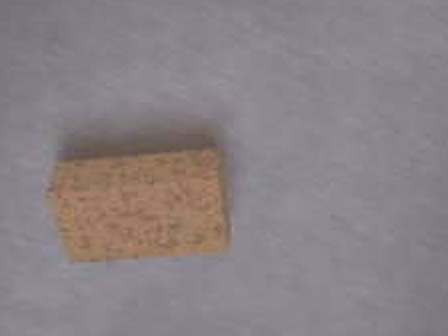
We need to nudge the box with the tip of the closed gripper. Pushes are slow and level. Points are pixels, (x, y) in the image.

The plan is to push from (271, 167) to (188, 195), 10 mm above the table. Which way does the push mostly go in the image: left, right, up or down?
left

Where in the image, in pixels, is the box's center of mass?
(143, 207)

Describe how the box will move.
It slides along with almost no turn.
